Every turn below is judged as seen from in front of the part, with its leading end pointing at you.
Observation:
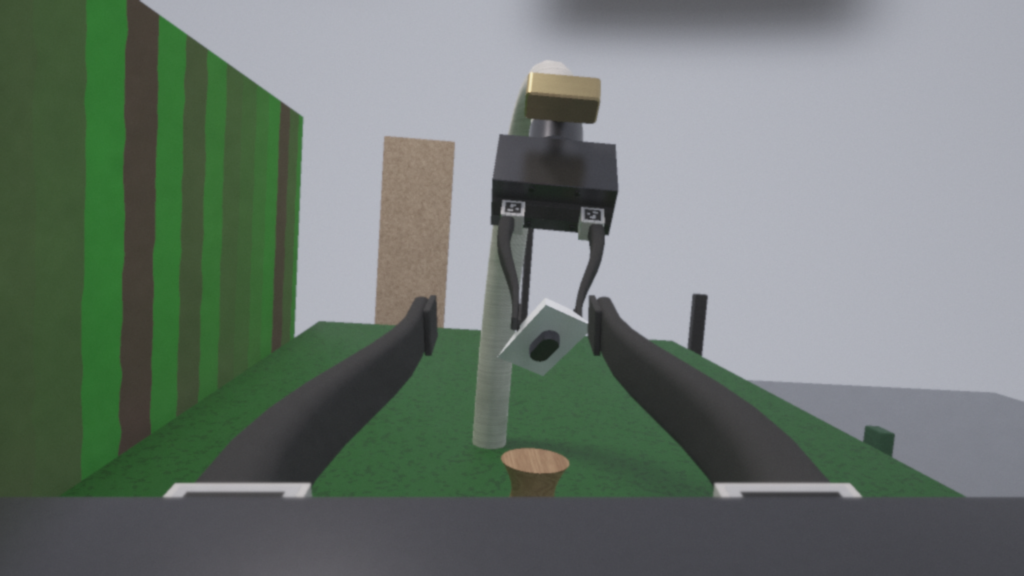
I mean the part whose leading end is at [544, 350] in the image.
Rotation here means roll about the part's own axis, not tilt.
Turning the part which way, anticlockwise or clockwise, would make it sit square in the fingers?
anticlockwise
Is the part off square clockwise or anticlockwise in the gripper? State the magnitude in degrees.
clockwise, 27 degrees
